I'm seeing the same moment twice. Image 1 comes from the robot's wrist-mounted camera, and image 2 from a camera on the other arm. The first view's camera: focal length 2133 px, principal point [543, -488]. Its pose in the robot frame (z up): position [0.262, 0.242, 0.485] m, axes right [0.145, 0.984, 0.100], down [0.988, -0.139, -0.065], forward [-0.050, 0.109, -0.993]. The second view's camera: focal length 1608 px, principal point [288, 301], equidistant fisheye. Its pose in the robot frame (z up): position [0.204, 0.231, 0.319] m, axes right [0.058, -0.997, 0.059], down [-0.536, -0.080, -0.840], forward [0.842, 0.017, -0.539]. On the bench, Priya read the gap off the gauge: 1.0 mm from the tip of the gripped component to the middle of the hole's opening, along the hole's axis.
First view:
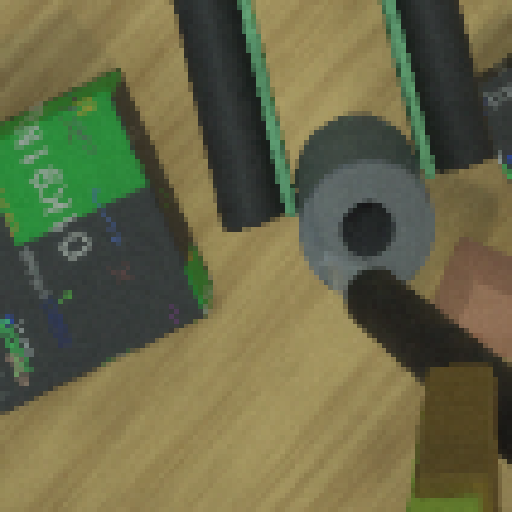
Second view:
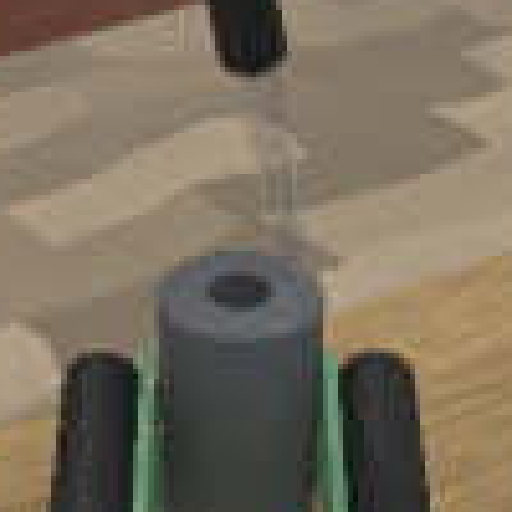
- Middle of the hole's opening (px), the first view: [367, 229]
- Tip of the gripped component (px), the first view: [324, 256]
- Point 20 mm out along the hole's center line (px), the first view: [378, 279]
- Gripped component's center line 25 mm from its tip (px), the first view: [379, 302]
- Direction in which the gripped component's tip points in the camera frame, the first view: [-0.32, 0.14, 0.94]
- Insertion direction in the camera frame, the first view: [-0.13, 0.08, 0.99]
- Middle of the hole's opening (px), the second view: [240, 290]
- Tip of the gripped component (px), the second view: [298, 274]
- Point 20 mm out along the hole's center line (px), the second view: [242, 90]
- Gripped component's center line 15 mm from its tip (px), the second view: [269, 130]
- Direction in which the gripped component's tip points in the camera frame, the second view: [0.17, 0.81, 0.56]
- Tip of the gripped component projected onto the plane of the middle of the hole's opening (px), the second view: [298, 283]
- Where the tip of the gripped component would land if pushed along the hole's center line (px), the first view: [324, 253]
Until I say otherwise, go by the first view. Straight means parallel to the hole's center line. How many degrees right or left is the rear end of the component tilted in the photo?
10.7° right.
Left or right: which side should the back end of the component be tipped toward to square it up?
Left
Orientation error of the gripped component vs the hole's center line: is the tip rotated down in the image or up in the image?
Down
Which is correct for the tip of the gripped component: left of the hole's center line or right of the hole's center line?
Left
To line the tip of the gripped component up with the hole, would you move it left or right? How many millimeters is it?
4.8 mm right
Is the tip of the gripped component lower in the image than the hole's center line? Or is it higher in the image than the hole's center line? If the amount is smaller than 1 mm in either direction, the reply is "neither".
Lower
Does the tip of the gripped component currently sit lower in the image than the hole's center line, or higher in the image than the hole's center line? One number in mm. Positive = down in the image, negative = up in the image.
2.5
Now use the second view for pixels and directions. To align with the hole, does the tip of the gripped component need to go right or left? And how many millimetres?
5.3 mm left
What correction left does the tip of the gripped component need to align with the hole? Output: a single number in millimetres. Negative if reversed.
5.3
